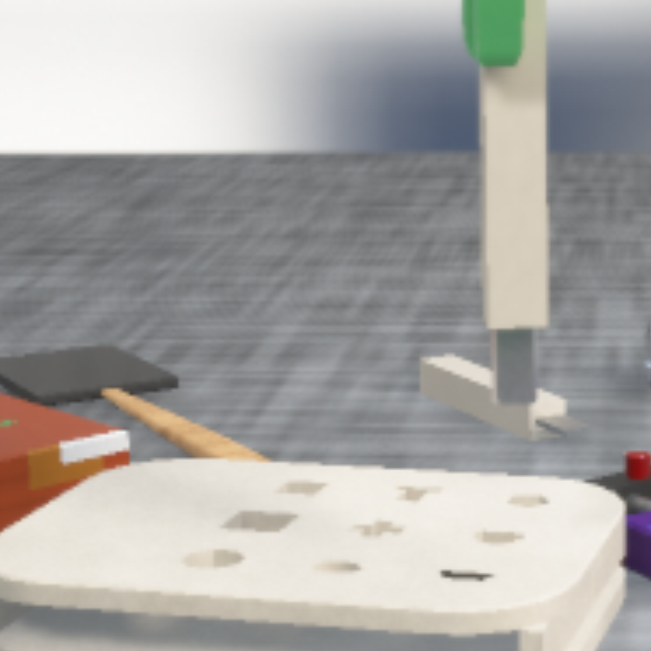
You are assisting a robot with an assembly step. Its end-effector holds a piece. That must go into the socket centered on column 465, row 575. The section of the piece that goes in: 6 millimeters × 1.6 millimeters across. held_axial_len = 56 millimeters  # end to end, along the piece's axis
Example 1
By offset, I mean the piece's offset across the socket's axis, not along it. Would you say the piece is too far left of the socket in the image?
No
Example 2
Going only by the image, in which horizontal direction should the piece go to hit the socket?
Leftward
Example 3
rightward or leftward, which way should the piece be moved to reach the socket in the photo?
leftward
